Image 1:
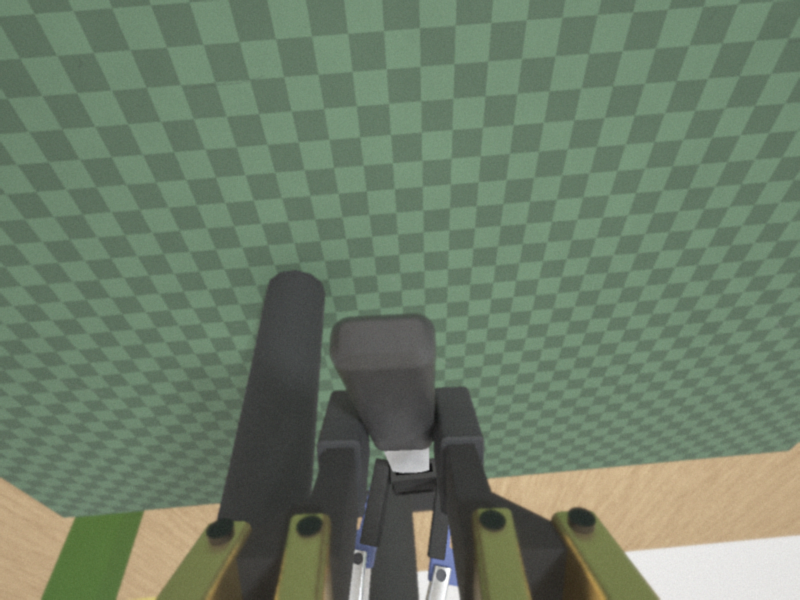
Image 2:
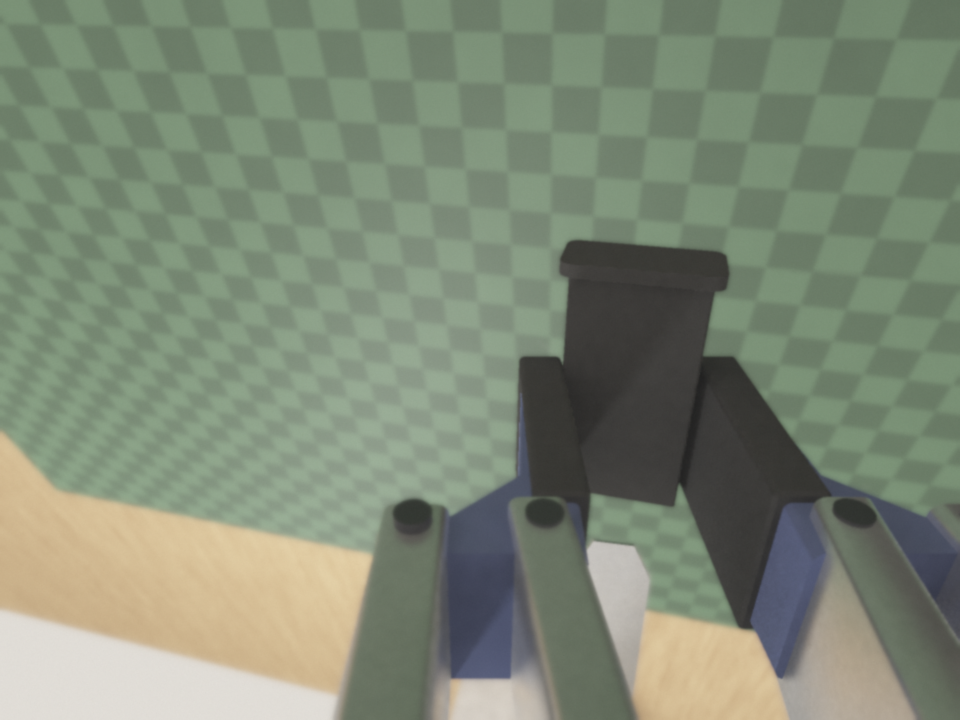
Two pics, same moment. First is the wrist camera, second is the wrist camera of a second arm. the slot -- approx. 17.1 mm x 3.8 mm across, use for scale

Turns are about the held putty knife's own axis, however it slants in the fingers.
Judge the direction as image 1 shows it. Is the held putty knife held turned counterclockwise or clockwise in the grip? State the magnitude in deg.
0 degrees
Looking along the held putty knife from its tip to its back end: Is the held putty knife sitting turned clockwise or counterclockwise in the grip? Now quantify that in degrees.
0 degrees
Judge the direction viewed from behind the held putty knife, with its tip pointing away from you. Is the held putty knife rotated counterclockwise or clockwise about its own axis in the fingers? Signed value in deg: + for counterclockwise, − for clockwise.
0
